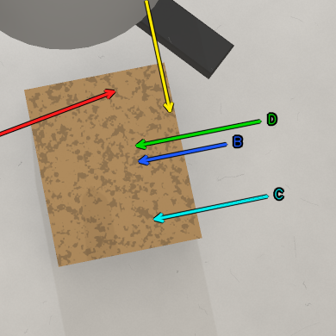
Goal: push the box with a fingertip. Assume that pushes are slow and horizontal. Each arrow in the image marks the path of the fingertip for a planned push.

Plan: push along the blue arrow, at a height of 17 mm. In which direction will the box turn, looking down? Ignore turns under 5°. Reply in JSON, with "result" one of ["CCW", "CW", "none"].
{"result": "none"}

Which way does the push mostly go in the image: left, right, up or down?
left

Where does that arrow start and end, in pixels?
From (225, 144) to (140, 161)
